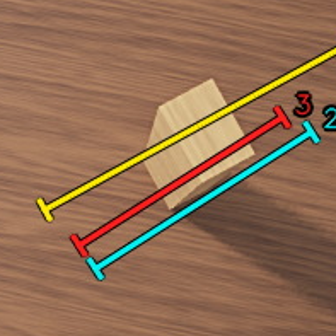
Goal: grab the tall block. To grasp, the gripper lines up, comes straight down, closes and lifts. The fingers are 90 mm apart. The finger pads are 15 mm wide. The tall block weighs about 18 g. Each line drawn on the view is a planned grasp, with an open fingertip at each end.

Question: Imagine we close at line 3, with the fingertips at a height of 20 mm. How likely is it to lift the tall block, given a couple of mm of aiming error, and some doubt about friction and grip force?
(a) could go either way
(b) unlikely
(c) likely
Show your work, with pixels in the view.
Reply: Open fingertips: (79, 245) and (282, 117)
Way in: clear.
The fingers overlap it by 57 mm from their tips.
Width at the pads: 17 mm
Once gripped, the pads press on it about 10° from head-on.
Weight: about 18 g
Center of mass: (186, 157), 7 mm horizontally from the middle of where it's gripped
The pads can hold that.
Answer: c
